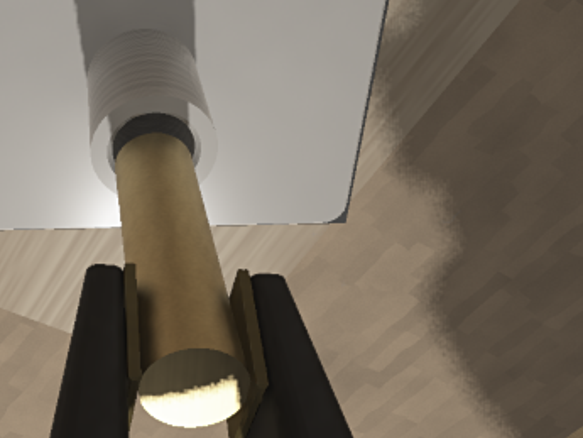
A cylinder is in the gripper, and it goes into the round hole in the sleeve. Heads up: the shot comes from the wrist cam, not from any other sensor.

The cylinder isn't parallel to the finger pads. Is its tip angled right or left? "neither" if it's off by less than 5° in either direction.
neither

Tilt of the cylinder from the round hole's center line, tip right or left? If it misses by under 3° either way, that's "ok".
ok

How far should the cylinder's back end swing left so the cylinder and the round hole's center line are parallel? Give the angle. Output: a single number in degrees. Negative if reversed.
1

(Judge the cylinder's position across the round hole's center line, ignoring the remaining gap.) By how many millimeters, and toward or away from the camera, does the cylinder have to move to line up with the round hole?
2.1 mm toward the camera.
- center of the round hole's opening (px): [153, 151]
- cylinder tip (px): [153, 166]
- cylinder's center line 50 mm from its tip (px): [188, 357]
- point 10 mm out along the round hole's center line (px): [158, 180]
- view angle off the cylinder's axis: 32°
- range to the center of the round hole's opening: 15.7 cm
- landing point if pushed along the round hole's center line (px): [152, 160]
